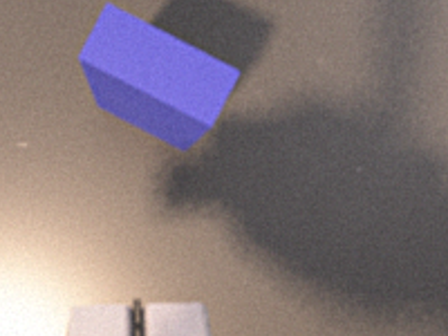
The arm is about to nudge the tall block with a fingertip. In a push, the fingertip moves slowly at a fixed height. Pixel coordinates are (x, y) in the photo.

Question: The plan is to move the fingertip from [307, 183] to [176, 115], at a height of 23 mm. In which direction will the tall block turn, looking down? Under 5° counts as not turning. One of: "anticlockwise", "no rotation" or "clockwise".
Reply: no rotation
